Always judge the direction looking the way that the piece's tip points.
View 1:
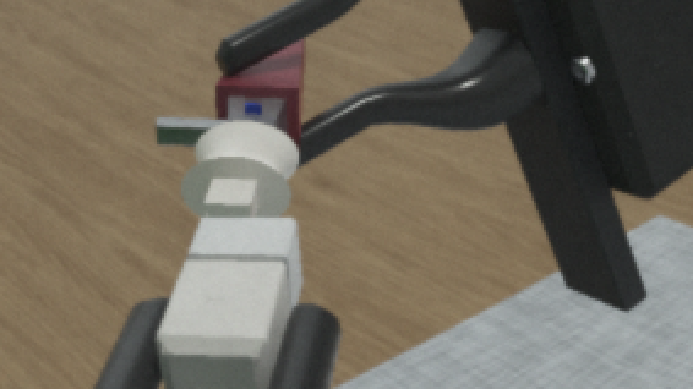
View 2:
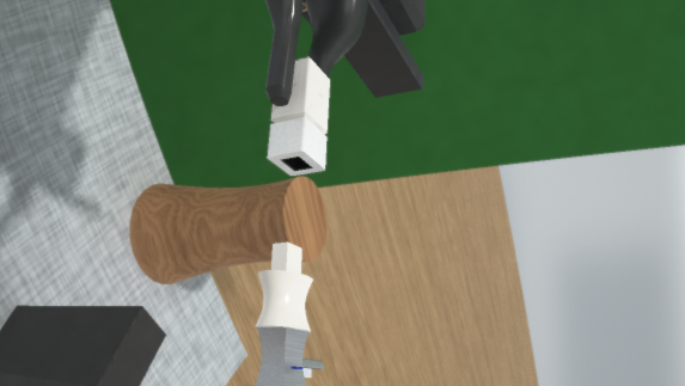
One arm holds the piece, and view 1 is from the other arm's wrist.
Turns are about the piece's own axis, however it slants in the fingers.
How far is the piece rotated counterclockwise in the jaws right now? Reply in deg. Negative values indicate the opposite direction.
21

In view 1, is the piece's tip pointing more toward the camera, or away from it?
toward
